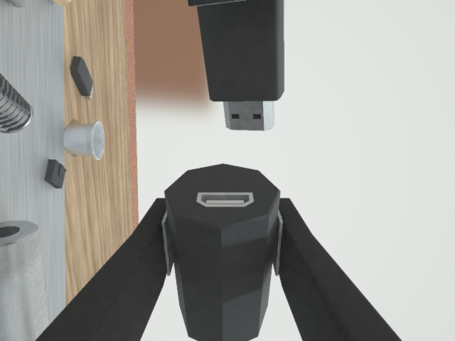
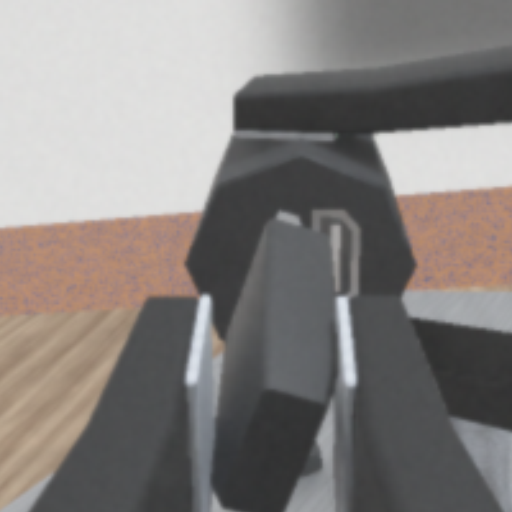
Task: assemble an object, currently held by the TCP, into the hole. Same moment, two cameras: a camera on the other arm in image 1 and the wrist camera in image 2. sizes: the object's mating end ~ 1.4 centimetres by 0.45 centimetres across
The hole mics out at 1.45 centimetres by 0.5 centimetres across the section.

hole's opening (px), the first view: [225, 199]
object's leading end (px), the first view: [249, 127]
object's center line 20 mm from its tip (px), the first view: [243, 54]
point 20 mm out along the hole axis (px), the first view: [224, 136]
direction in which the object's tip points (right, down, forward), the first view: [0.11, 0.86, 0.50]
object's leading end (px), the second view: [277, 259]
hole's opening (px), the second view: [335, 261]
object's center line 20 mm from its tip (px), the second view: [275, 333]
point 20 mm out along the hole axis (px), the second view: [339, 309]
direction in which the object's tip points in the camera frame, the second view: [0.01, -0.41, 0.91]
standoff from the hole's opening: 0.0194 m
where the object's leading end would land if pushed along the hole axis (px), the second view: [281, 217]
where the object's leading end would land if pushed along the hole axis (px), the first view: [246, 184]
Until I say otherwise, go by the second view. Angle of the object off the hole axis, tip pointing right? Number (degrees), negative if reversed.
-0.9
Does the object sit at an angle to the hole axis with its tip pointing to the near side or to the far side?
near side
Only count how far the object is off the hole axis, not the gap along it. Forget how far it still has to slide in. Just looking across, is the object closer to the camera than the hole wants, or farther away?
closer
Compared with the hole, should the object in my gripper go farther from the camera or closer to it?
It should go farther from the camera.
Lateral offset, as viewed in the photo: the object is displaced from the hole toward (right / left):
Left
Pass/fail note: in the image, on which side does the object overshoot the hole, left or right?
Left
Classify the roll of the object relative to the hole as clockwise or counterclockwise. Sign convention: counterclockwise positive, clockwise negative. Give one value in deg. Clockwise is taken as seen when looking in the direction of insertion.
-18.6
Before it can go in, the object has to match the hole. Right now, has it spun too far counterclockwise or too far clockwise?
clockwise
